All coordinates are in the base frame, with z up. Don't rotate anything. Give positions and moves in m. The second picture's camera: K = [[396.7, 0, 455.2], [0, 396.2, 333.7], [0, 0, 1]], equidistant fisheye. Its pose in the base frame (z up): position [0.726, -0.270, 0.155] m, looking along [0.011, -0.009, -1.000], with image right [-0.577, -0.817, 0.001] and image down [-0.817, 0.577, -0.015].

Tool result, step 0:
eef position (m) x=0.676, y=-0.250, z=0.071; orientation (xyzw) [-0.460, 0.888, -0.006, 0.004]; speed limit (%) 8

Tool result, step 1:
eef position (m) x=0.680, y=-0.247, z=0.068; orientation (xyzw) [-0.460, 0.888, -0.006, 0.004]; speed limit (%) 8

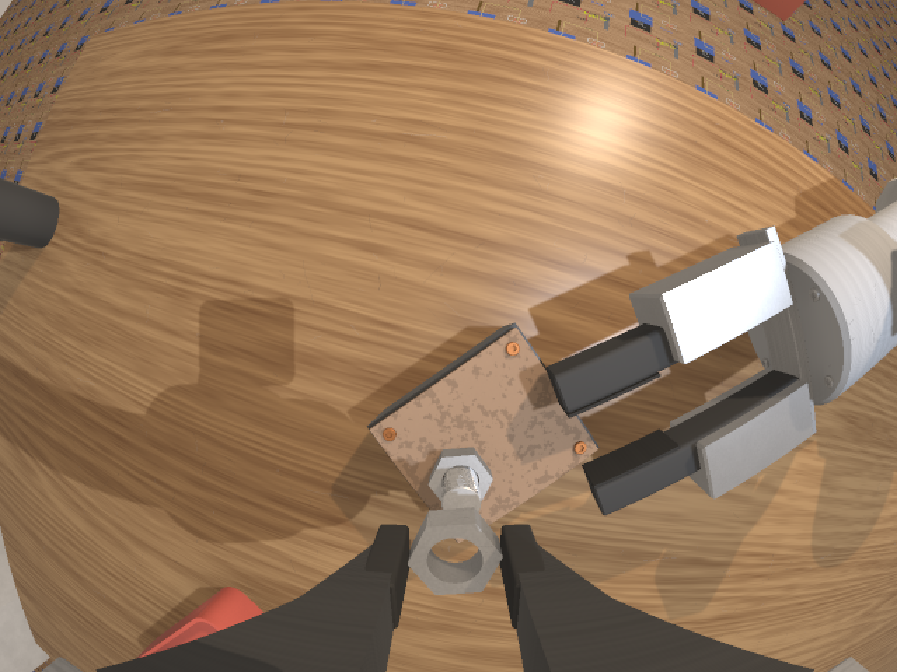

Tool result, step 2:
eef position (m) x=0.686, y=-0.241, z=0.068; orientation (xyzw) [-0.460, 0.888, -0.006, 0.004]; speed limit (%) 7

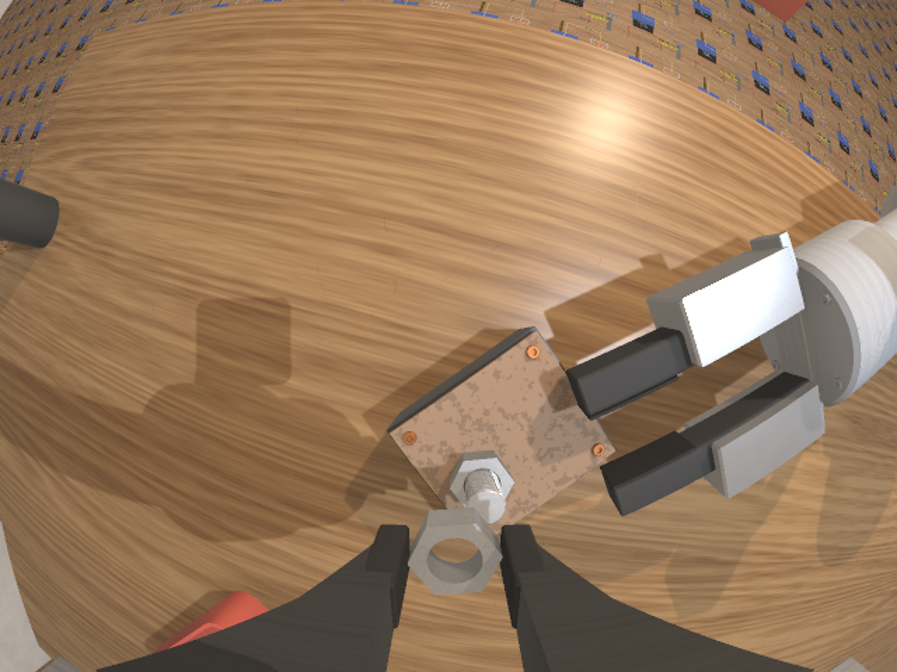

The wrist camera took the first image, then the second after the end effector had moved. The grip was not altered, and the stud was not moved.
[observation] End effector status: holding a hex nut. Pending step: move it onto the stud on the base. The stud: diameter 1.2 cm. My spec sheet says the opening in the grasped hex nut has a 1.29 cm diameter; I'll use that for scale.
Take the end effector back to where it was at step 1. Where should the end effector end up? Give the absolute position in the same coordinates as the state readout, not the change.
x=0.680, y=-0.247, z=0.068
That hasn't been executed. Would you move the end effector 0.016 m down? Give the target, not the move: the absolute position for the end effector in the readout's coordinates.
x=0.686, y=-0.241, z=0.052
